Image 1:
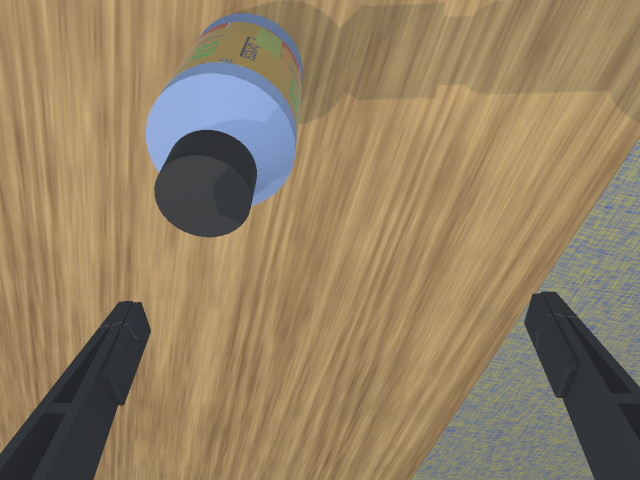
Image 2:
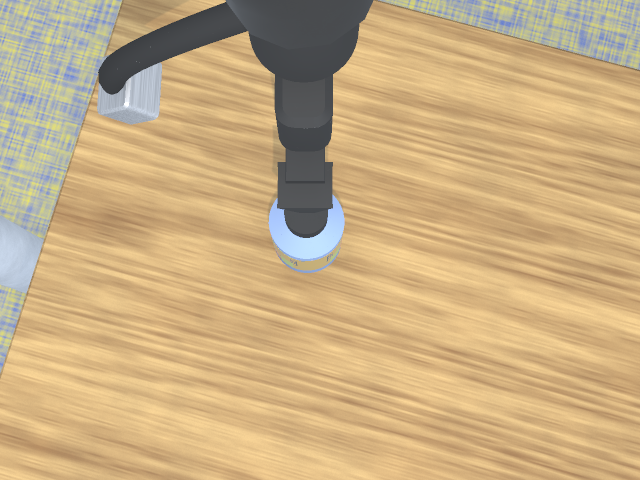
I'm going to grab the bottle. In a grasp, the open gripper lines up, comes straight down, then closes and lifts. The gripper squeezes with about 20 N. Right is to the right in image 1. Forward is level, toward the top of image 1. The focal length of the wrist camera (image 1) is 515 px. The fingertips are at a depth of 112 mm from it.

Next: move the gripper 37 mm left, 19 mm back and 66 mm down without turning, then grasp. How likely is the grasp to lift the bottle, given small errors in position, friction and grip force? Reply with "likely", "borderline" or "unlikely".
unlikely
